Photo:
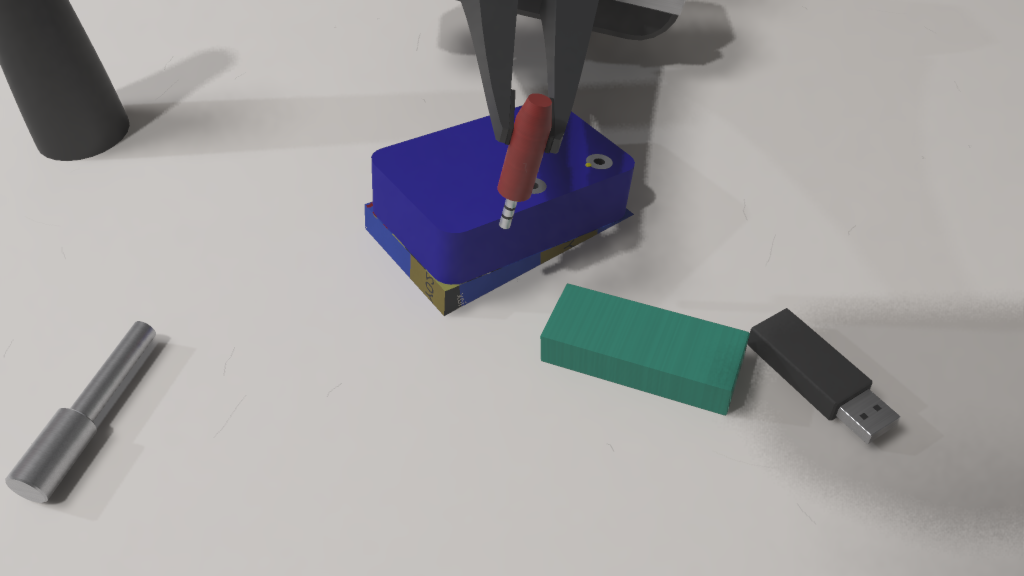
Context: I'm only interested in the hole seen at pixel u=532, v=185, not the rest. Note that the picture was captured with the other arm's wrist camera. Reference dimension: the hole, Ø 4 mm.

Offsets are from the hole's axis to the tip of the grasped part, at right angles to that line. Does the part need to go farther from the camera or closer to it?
Farther from the camera, by 23.8 mm.

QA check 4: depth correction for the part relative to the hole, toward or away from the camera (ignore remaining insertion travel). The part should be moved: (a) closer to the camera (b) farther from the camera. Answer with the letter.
b

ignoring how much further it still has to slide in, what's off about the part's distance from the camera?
it's too close

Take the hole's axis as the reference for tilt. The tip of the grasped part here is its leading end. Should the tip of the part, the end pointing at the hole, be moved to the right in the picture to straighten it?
Yes

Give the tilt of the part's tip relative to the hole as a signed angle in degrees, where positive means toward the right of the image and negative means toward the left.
-8°

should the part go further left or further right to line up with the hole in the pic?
further right

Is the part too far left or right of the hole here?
left

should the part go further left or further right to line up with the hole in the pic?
further right
